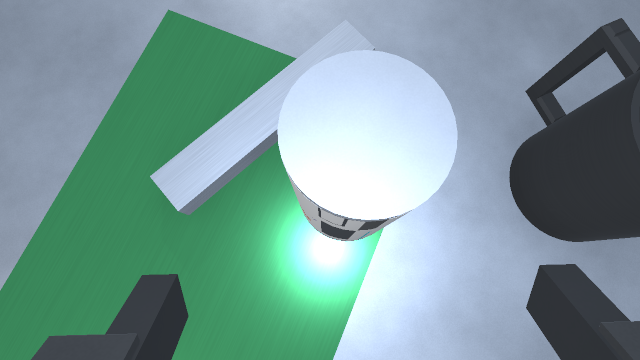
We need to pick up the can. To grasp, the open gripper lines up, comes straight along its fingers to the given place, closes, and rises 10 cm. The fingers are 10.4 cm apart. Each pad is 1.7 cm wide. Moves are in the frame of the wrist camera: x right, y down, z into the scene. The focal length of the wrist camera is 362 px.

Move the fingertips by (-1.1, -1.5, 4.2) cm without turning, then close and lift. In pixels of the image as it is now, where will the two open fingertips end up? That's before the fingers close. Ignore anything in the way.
(197, 224) and (446, 218)

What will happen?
It slips out as the fingers close.
